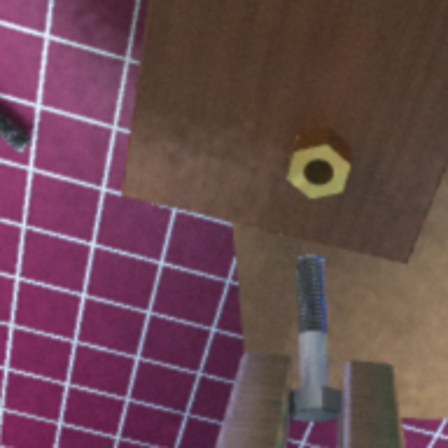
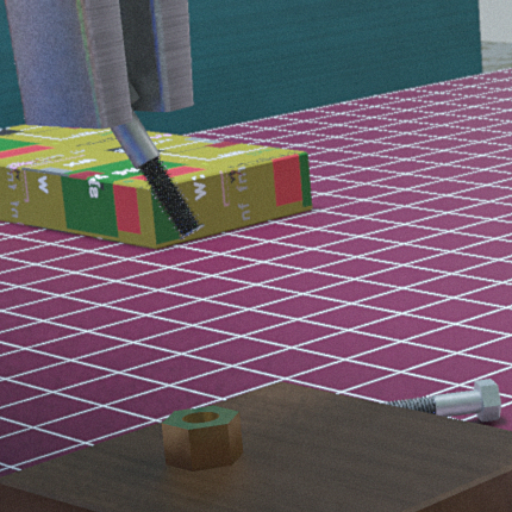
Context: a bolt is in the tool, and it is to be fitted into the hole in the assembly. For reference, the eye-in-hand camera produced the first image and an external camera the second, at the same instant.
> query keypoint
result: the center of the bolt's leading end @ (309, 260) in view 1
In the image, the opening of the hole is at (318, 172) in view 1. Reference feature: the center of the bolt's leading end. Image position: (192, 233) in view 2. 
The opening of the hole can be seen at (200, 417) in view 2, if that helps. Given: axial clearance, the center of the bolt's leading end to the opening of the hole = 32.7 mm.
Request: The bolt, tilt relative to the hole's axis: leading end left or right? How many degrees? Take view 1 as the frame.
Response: left, 7°

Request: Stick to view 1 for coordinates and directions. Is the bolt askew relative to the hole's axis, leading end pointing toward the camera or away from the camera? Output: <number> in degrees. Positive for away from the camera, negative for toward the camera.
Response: -28

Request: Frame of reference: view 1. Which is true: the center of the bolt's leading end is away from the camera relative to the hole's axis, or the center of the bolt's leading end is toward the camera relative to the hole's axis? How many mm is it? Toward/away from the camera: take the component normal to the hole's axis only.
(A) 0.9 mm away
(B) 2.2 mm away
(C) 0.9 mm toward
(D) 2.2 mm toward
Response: D

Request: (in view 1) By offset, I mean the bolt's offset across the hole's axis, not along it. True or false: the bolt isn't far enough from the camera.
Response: True

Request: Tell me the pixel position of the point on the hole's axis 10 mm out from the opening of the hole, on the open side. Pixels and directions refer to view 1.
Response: (315, 199)

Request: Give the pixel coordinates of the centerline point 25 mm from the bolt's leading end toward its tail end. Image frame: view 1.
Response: (315, 402)

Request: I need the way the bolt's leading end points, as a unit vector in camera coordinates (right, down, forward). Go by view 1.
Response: [-0.03, -0.90, 0.44]

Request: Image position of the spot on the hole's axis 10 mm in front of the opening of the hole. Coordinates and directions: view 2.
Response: (195, 361)

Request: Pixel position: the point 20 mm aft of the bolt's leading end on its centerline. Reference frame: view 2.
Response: (127, 129)

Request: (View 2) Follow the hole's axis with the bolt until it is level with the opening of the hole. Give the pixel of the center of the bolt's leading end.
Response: (210, 418)

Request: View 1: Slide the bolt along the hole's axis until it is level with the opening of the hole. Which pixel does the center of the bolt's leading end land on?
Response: (319, 163)
